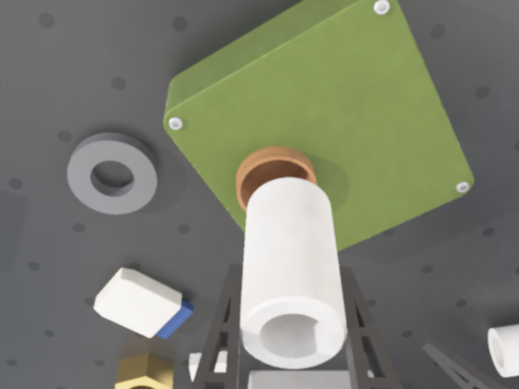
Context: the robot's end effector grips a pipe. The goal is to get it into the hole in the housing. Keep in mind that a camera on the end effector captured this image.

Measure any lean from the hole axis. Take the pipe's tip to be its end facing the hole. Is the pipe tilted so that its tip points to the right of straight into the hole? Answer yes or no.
yes
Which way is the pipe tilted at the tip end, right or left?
Right
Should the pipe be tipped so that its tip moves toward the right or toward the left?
Its tip should move toward the left.
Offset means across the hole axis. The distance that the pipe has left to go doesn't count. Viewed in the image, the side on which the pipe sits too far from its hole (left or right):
Right
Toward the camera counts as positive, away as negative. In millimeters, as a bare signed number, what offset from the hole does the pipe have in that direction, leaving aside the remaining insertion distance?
17
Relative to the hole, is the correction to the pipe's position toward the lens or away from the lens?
Away from the lens
